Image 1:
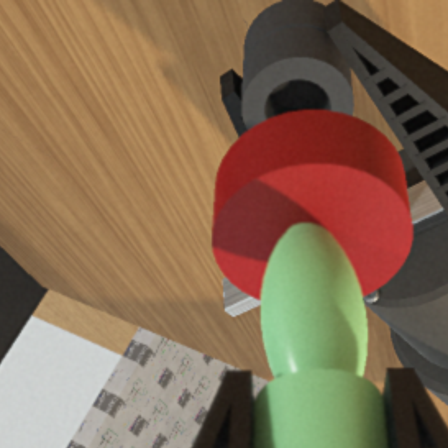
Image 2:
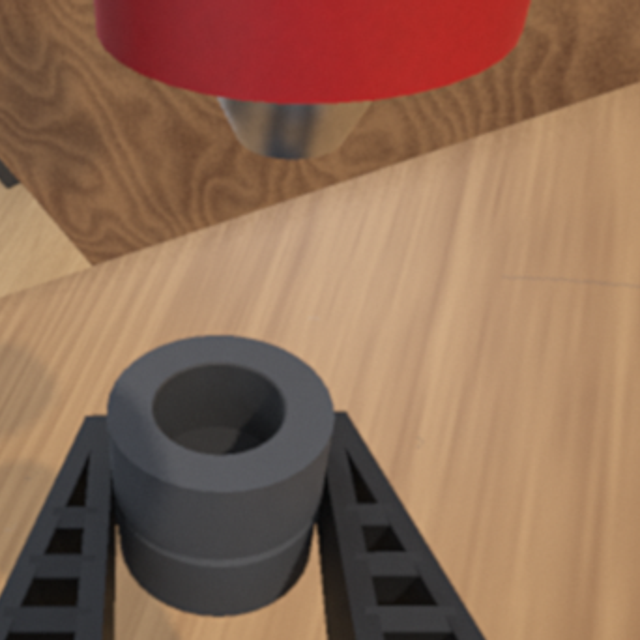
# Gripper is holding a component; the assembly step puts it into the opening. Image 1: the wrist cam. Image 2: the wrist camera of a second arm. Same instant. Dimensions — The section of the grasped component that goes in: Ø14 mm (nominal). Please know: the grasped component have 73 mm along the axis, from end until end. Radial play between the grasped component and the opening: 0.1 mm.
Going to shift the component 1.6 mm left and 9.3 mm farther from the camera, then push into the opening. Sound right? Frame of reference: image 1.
Yes. It's already straight, so go ahead.
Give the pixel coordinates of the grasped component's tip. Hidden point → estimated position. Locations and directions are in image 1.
(307, 154)
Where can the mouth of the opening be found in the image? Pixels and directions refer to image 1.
(297, 109)
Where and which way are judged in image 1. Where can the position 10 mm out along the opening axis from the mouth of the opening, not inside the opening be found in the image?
(298, 138)
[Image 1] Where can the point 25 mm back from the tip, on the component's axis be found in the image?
(311, 251)
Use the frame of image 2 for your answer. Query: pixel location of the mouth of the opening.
(219, 406)
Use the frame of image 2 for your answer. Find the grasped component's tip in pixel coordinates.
(290, 133)
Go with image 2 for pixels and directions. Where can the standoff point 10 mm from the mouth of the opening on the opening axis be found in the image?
(221, 333)
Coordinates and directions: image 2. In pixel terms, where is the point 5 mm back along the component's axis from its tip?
(295, 78)
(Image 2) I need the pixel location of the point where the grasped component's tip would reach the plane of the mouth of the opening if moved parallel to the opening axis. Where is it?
(270, 361)
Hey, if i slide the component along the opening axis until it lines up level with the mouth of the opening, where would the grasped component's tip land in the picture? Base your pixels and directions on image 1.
(303, 69)
